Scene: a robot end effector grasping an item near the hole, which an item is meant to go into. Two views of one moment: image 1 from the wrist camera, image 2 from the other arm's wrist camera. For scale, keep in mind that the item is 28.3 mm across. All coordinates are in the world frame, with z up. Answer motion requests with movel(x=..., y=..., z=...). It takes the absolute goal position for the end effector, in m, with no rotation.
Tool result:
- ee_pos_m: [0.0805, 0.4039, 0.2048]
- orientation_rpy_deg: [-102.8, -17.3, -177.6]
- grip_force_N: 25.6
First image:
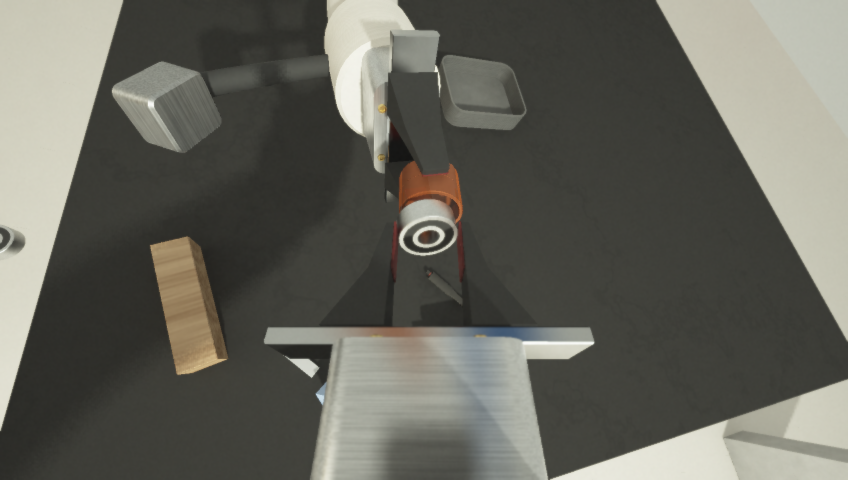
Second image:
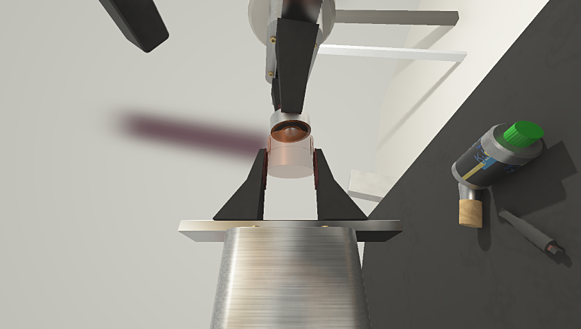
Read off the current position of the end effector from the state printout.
[0.0805, 0.4039, 0.2048]
